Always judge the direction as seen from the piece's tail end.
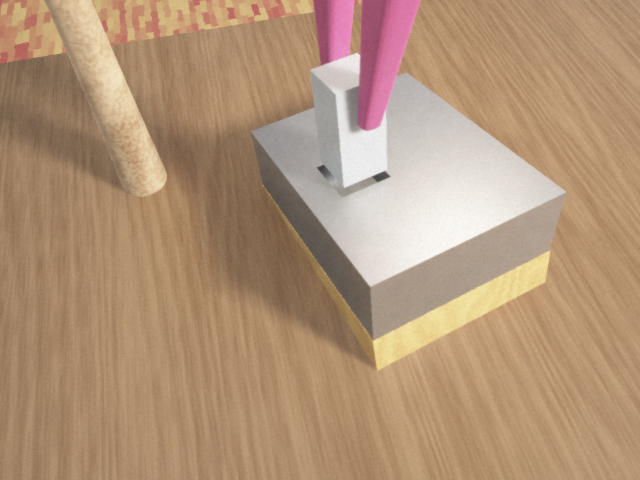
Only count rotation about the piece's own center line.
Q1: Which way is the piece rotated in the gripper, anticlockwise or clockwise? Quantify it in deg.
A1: 0°
